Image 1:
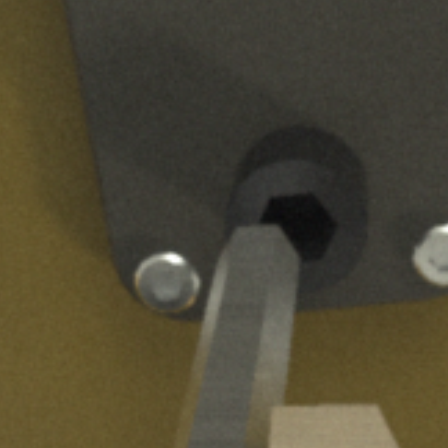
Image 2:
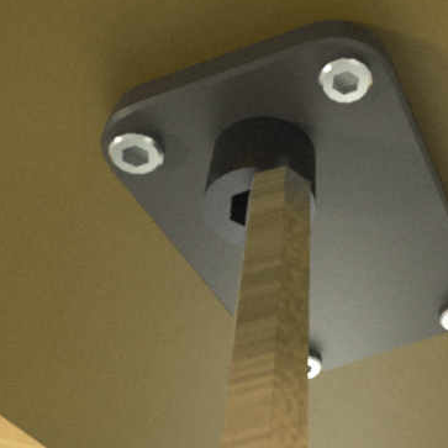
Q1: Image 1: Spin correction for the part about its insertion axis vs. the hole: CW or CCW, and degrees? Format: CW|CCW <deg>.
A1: CCW 5
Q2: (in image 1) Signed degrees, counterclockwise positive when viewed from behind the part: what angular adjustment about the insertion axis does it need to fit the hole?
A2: +5
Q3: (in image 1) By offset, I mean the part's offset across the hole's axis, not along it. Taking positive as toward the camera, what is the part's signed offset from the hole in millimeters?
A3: -3.2 mm
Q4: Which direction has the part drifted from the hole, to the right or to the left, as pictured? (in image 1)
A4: It has drifted to the left.
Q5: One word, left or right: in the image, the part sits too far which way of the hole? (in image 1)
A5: left
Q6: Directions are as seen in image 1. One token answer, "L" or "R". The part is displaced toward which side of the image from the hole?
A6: L
